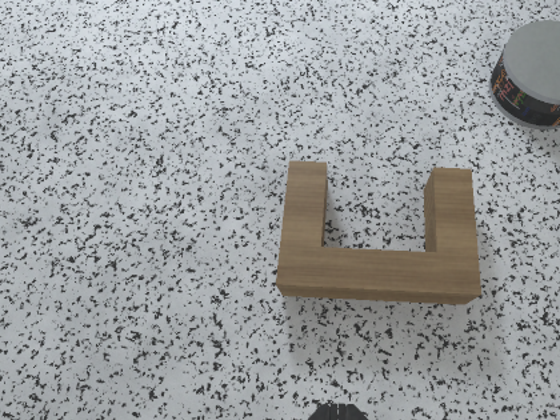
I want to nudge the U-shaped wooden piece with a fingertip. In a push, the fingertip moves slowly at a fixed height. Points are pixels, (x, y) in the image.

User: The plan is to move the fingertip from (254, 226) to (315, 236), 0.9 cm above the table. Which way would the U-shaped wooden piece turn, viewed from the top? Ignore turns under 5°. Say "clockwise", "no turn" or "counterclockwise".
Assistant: no turn
